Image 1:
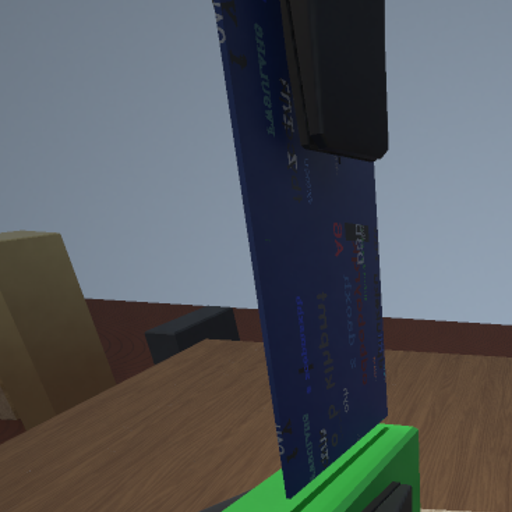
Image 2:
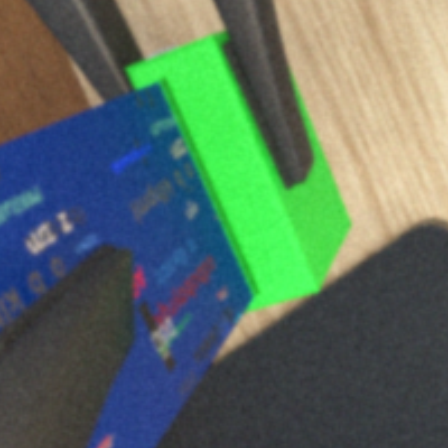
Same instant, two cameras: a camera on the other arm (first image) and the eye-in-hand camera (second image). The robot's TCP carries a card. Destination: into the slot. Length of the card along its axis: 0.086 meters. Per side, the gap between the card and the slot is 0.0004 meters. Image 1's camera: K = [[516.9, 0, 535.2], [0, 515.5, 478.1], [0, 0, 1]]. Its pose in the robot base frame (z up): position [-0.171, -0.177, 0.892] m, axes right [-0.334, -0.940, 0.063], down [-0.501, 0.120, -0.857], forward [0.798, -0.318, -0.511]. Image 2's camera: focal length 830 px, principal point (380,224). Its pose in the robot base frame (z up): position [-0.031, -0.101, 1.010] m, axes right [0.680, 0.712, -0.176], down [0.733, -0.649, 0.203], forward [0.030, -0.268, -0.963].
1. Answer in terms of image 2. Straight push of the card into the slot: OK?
Yes. It's lined up and straight, so slide it straight in.
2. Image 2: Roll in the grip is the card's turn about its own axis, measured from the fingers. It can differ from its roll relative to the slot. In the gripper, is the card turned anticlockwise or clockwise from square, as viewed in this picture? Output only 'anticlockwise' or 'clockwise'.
anticlockwise
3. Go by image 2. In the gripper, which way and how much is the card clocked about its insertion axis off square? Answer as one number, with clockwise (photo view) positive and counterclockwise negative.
-24°
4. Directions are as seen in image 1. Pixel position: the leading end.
(347,449)
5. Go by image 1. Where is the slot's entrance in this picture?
(348,462)
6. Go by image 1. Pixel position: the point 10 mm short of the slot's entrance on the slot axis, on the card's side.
(345,422)
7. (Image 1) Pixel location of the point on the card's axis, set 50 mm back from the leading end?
(325,208)
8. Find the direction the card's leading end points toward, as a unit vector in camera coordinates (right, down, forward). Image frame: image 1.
[-0.06, 0.91, 0.40]
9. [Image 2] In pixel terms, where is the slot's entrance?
(212,190)
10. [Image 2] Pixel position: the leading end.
(206,193)
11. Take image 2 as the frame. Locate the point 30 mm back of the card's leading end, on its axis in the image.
(157,237)
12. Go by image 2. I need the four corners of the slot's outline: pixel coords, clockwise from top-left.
(160,81), (167,78), (260,291), (253,293)
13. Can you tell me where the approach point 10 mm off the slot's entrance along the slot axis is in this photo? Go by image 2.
(197,202)
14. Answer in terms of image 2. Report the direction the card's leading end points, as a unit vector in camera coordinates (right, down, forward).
[0.12, -0.31, 0.94]
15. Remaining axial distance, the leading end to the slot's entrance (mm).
3.4 mm
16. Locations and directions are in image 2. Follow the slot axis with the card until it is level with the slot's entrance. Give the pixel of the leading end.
(211,189)
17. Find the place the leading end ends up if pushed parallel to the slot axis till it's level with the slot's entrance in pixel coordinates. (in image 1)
(348,462)
